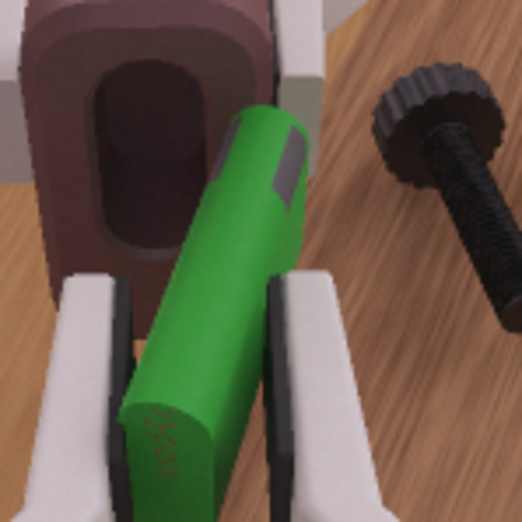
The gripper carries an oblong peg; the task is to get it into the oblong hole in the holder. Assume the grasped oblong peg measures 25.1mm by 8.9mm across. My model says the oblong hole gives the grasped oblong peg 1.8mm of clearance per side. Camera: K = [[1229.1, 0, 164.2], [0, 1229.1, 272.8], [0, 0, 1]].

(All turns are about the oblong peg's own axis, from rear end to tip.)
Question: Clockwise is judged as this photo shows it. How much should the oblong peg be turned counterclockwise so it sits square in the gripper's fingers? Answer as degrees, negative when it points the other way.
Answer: 0
